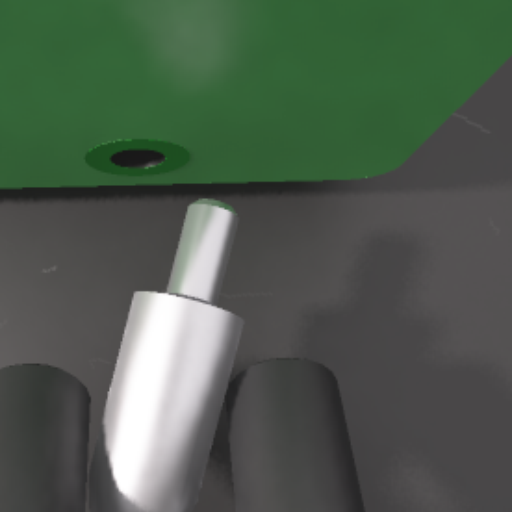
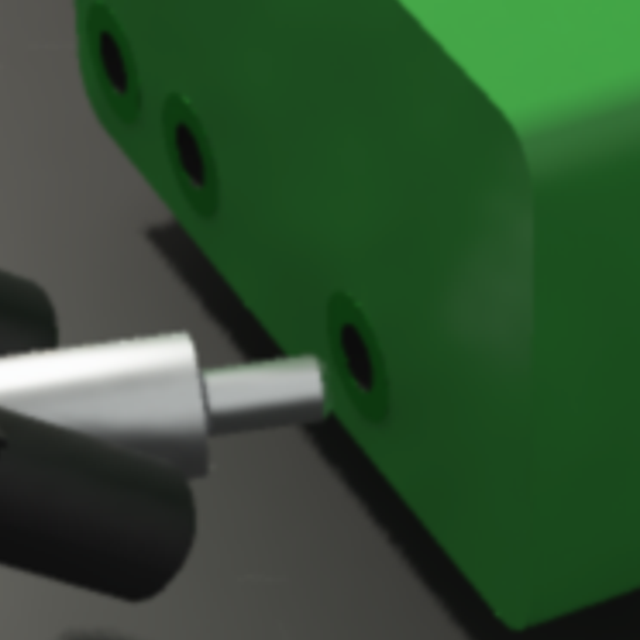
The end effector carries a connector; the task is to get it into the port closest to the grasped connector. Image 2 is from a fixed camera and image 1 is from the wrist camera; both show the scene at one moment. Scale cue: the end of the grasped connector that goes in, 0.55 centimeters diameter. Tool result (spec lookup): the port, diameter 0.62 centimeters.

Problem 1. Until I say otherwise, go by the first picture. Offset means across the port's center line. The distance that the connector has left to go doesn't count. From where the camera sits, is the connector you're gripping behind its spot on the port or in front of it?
In front

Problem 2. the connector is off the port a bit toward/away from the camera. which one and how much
toward, 4.8 mm
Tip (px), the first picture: (215, 205)
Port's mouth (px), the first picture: (137, 158)
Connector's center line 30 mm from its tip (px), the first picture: (144, 481)
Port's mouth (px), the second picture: (357, 357)
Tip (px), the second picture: (327, 386)
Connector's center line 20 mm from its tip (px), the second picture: (86, 420)
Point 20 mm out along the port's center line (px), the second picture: (142, 426)
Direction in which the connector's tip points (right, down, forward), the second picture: [0.97, -0.14, 0.20]
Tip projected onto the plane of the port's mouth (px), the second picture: (400, 363)
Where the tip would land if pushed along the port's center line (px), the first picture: (214, 140)

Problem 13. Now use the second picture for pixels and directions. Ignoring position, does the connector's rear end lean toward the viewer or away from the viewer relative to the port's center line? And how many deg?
Away, 12°

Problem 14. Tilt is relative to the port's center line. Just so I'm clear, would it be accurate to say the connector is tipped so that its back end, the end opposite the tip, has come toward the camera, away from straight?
No
